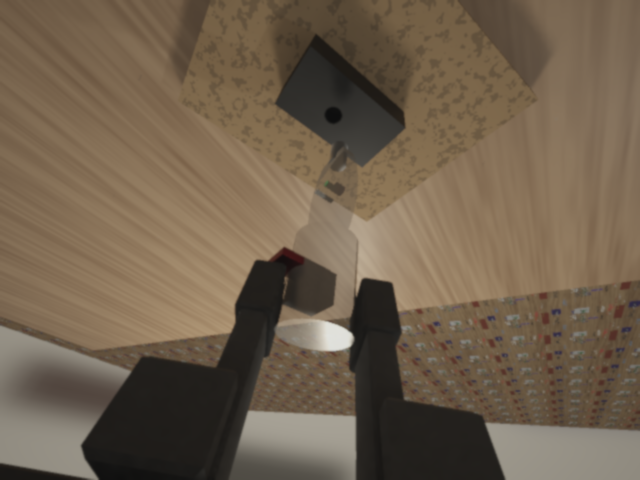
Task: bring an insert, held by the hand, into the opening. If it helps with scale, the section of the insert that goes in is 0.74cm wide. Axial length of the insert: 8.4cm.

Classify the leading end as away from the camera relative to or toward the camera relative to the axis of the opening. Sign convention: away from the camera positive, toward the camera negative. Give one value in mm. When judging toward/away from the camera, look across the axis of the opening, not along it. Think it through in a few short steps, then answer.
Leading end at (339, 147), opening at (333, 115)
Gap along the axis ≈ 12.1 mm
Pushed straight in, it lands at (341, 132)
Its miss has a component of 15.5 px away from the camera
Scale that way ≈ 2.06 px/mm
Offset = 15.5 / 2.06 = 7.5 mm
So: 7.5
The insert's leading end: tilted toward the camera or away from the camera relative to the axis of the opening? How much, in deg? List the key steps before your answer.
Leading end at (339, 147)
50 mm back along its center line: (327, 234)
If it were straight, that would be at (326, 234)
The difference has a component of 0.0 px toward the camera
At about 1.94 px/mm, that's 0.0 / 1.94 = 0.0 mm
Its tail end leans asin(0.0 / 50) = 0° that way
So: 0°
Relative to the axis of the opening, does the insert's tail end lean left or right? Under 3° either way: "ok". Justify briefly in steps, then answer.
Leading end at (339, 147)
50 mm back along its center line: (327, 234)
If it were straight, that would be at (326, 234)
The difference has a component of 1.0 px right
At about 3.02 px/mm, that's 1.0 / 3.02 = 0.3 mm
Its tail end leans asin(0.3 / 50) = 0° that way
So: ok
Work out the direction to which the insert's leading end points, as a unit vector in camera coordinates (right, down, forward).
[0.13, -0.77, 0.63]
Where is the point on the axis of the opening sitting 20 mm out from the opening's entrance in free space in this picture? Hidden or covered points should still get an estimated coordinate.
(328, 140)
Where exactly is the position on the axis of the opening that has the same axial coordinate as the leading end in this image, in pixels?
(330, 130)
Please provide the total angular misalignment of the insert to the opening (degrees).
0°
